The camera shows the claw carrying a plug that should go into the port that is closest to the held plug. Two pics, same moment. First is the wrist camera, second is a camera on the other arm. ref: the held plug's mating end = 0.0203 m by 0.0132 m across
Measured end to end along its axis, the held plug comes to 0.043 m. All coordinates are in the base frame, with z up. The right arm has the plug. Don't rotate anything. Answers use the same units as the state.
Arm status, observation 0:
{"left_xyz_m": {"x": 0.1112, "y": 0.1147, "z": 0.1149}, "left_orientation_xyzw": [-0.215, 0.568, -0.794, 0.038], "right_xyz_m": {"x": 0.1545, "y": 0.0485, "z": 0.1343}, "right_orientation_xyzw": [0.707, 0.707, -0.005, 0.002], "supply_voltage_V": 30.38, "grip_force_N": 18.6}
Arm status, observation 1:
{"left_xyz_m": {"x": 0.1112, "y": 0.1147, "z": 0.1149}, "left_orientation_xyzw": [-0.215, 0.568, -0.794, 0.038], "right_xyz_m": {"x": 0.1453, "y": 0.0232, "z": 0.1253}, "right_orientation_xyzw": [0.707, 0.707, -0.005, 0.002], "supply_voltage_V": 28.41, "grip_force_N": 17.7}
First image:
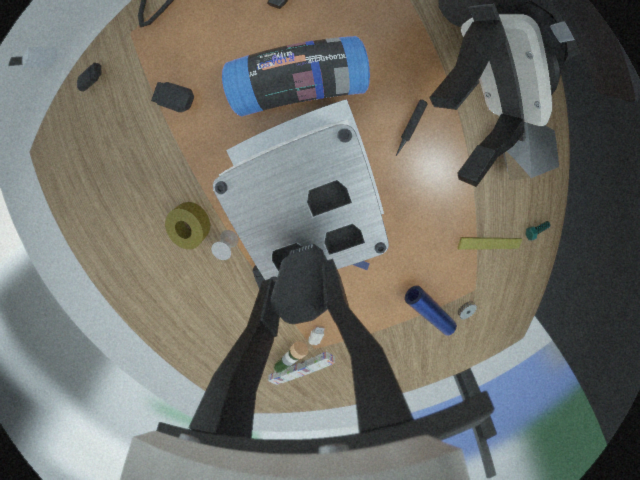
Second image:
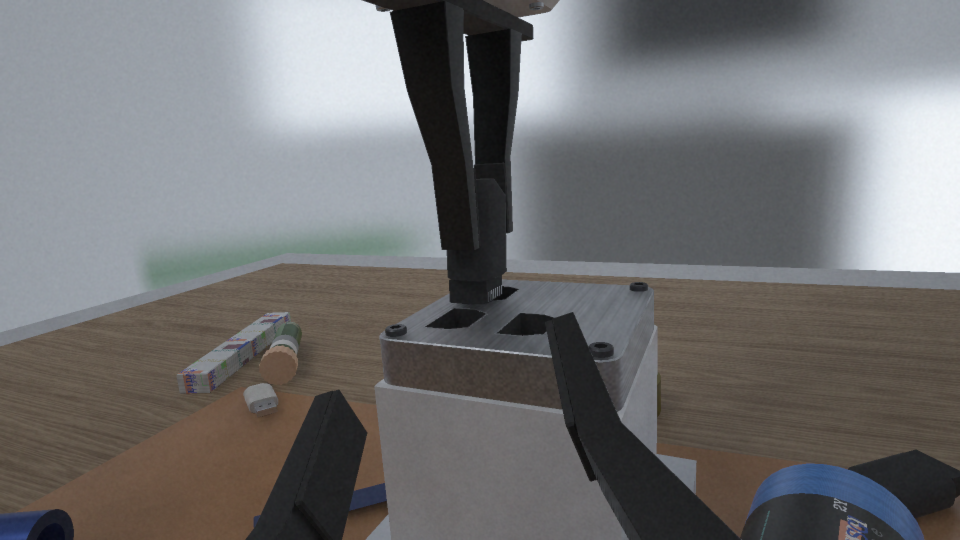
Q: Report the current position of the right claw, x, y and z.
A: {"x": 0.1453, "y": 0.0232, "z": 0.1253}
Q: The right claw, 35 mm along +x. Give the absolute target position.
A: {"x": 0.1803, "y": 0.0232, "z": 0.1253}
